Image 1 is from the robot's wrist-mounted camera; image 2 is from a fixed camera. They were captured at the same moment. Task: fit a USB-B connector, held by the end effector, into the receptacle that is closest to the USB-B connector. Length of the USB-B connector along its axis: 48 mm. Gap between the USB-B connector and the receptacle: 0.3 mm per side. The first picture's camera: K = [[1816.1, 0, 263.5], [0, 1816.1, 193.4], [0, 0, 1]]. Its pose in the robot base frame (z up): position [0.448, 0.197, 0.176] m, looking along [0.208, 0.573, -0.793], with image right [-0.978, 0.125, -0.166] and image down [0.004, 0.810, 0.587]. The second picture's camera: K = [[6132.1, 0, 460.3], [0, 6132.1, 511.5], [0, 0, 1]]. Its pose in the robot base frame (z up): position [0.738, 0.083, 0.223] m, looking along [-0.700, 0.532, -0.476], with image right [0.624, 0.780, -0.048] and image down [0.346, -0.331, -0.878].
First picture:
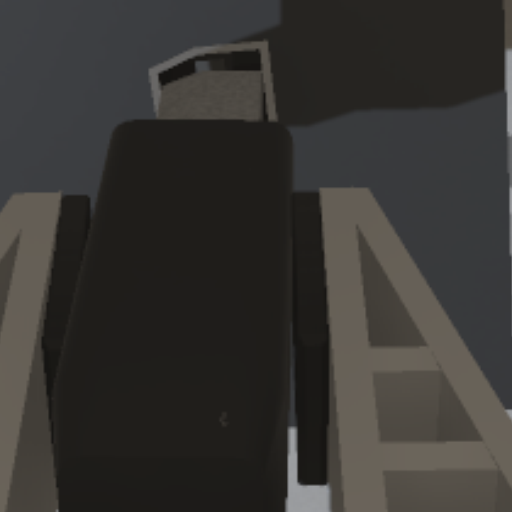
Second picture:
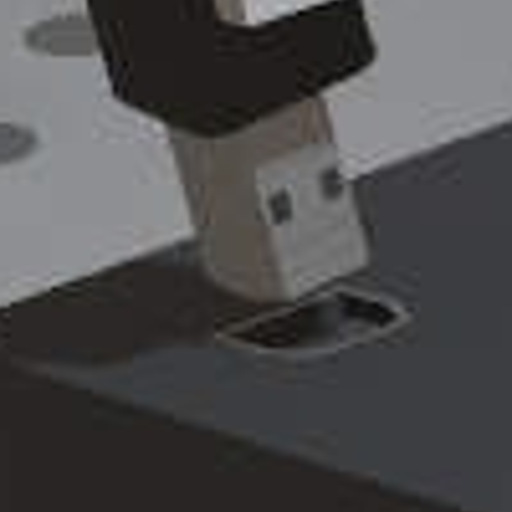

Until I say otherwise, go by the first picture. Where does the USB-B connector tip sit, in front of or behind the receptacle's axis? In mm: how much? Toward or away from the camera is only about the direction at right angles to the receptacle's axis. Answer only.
0.8 mm in front
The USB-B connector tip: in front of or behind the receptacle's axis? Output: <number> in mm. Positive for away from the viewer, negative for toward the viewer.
-0.8
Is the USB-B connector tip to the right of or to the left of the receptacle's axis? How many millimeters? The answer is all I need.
0.1 mm left
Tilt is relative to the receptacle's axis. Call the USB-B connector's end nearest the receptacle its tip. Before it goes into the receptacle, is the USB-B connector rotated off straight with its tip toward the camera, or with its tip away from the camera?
It's rotated with its tip away from the camera.
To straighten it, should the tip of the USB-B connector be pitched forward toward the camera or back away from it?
The tip should be pitched forward toward the camera.
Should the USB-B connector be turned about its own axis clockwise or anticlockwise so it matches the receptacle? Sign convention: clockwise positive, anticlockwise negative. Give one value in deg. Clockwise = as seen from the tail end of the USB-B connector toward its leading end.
-5.2
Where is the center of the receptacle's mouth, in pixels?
(214,101)
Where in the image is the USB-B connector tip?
(213,118)
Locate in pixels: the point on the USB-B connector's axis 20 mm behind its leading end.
(196,255)
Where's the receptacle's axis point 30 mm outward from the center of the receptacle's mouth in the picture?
(210,360)
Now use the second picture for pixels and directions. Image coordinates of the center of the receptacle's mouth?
(320,325)
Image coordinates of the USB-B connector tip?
(298,270)
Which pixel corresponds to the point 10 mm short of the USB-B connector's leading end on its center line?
(255,114)
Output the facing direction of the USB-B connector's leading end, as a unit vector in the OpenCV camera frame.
[0.24, 0.87, 0.42]
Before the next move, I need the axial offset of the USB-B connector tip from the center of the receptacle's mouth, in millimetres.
3.6
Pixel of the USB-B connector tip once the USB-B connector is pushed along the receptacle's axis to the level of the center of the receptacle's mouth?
(308,329)
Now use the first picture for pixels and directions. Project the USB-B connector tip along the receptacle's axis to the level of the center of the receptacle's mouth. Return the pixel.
(213,92)
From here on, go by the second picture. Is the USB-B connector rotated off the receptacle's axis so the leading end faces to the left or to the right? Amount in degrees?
5.2° right
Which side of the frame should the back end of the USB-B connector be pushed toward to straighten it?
Right
